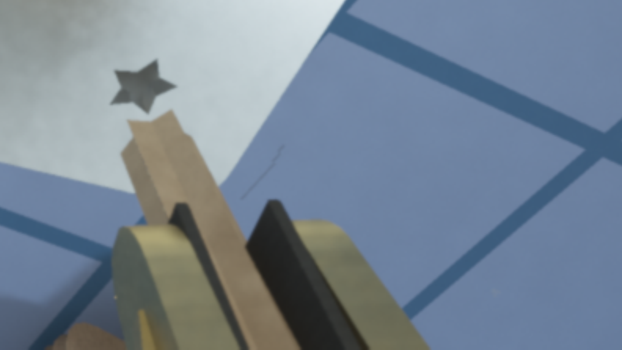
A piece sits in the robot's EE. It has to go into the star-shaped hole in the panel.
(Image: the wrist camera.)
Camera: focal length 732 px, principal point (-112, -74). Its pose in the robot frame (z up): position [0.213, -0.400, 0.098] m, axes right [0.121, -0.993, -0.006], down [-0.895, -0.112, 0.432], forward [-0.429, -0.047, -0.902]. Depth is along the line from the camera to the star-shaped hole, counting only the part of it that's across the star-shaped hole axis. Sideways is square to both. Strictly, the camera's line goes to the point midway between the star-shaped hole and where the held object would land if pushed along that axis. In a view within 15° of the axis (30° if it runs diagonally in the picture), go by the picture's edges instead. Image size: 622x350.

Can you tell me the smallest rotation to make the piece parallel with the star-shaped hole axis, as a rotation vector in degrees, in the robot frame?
[-1, 1, 0]
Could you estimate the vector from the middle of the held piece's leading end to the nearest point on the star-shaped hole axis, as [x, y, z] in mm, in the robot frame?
[-2.0, -3.0, 0.0]
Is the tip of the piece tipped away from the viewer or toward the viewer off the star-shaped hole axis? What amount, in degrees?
toward, 2°
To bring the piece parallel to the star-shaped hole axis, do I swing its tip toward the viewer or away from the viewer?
away
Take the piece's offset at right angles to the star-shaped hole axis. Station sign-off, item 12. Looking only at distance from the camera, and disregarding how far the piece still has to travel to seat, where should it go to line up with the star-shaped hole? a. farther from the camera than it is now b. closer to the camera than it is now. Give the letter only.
a
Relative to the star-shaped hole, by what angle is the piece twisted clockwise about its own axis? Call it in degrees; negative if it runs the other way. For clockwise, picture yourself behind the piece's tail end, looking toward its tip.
1
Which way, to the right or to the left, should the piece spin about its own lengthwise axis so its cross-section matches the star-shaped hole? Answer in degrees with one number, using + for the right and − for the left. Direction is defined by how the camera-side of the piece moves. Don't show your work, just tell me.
-1
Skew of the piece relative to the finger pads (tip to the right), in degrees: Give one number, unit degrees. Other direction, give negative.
2
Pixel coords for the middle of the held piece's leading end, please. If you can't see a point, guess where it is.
(152, 133)
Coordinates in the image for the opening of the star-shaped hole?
(141, 87)
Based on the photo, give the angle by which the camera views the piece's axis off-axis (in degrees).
46°
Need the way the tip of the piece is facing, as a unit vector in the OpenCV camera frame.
[0.00, -0.45, 0.89]
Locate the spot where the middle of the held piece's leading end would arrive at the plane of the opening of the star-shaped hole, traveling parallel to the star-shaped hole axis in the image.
(124, 73)
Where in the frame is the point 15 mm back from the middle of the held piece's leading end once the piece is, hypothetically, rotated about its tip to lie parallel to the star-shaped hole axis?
(197, 230)
